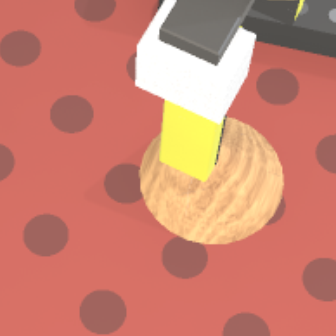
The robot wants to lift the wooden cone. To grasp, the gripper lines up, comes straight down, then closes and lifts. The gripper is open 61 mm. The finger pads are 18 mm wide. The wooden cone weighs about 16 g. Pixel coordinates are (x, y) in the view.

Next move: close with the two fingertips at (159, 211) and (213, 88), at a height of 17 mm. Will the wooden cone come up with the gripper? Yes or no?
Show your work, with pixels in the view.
Way in: clear.
The fingers overlap it by 9 mm from their tips.
They meet a corner or a slope.
That's too steep for friction to hold.
Answer: No
